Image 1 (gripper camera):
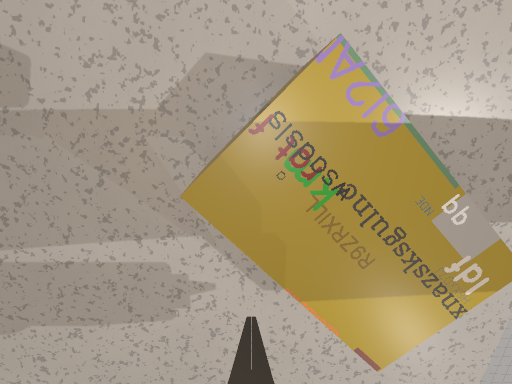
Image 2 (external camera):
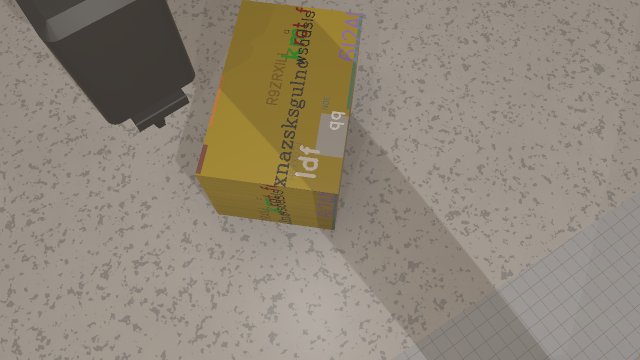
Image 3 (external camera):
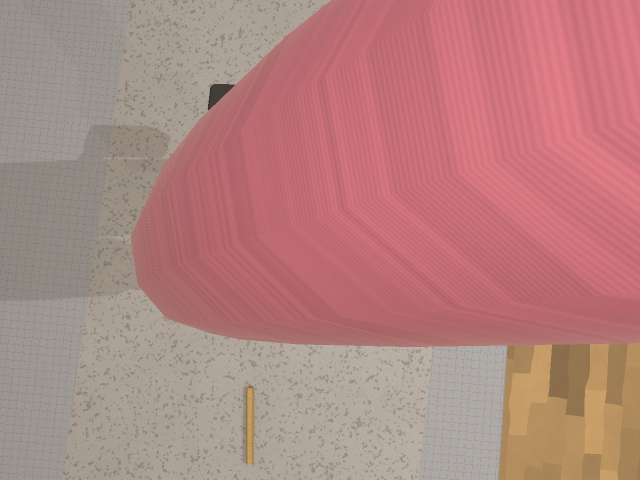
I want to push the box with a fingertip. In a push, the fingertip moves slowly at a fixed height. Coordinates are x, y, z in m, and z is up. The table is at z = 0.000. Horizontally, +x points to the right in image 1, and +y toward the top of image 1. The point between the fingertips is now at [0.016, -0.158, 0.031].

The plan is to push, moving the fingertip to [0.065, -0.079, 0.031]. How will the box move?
It slides along with almost no turn.

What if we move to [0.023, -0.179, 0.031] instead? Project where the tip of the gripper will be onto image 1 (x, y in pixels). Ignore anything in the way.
[263, 347]
